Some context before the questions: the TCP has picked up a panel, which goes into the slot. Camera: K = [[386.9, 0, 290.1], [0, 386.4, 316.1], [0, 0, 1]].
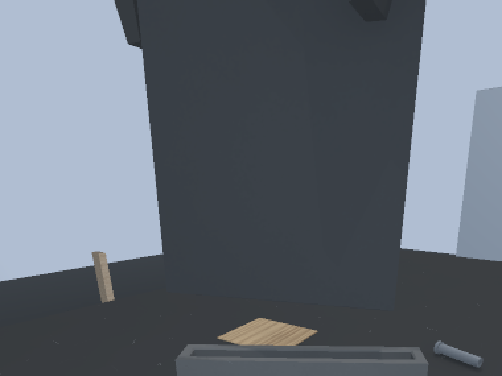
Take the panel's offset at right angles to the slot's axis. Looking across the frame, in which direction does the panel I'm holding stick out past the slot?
To the left.
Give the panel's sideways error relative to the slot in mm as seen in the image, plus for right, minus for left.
-5.1 mm
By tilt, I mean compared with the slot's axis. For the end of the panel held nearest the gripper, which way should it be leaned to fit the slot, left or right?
left
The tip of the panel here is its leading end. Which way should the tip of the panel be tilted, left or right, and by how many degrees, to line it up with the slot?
Right, 2 degrees
